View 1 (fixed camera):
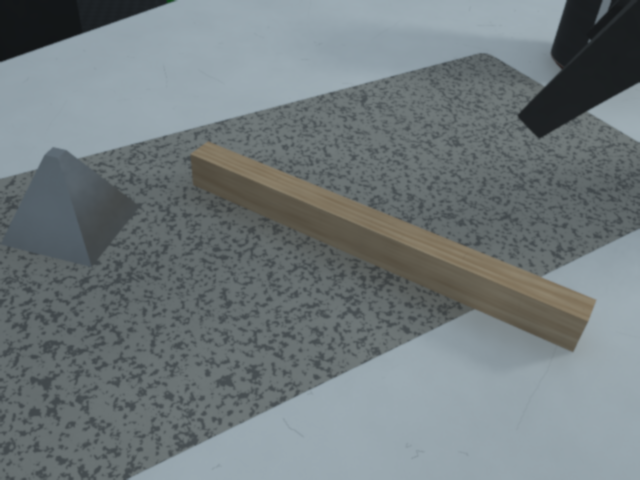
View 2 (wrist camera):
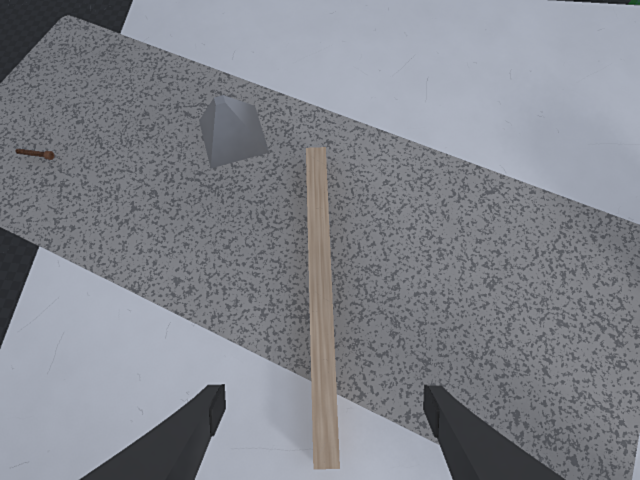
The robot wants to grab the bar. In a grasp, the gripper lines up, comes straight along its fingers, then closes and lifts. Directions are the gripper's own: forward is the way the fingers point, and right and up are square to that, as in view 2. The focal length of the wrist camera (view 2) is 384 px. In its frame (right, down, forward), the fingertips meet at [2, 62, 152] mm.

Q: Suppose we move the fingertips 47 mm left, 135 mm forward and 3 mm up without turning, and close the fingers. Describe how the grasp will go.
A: A finger hits the bar on the way in.

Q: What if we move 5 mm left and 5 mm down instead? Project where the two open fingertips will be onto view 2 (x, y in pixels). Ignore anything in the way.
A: [214, 406] and [410, 407]

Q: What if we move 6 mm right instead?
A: [240, 396] and [438, 396]

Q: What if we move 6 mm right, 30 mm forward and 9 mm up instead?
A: [253, 341] and [420, 341]

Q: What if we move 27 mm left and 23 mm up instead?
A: [153, 342] and [354, 342]

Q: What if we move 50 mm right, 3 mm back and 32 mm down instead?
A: [351, 474] and [547, 475]

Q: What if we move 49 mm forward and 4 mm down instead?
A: [250, 350] and [399, 350]

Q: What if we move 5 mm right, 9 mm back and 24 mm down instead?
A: [234, 467] and [439, 469]

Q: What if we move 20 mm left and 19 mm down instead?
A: [178, 438] and [370, 439]
